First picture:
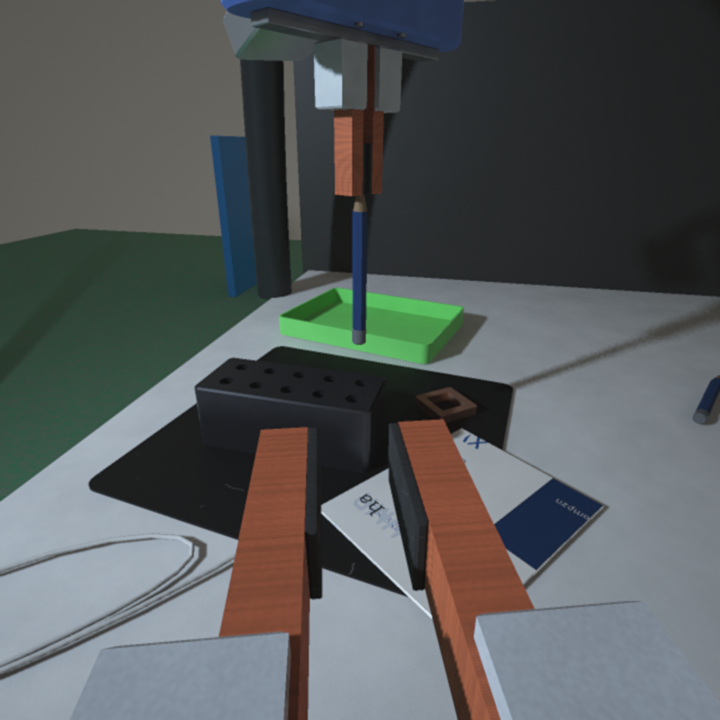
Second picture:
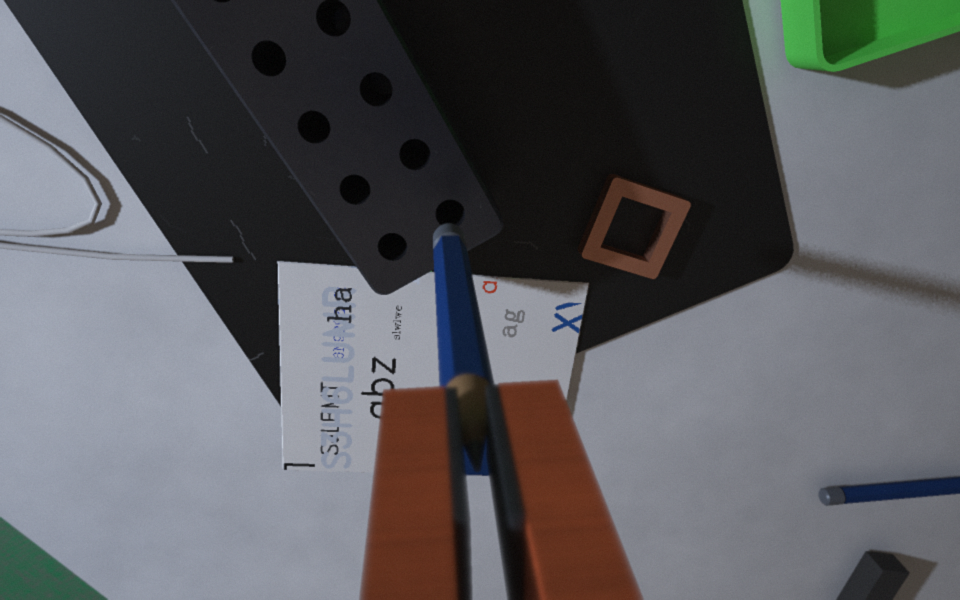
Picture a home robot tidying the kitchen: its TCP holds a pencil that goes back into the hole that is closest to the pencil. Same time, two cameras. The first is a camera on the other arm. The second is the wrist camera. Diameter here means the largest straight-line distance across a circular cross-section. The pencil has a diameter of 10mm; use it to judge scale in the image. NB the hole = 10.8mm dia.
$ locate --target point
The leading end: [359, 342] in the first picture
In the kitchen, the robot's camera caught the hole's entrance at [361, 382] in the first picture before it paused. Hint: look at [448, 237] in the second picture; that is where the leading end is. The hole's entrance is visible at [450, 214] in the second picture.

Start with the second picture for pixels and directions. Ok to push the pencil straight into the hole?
No. Move the pencil 1.6 mm to the right and 1.6 mm away from the viewer. Then slide it straight in.
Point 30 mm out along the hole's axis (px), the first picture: [362, 345]
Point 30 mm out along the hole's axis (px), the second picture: [454, 239]
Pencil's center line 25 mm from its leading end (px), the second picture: [452, 265]
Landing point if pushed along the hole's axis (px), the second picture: [445, 210]
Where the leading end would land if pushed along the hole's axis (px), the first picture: [358, 383]
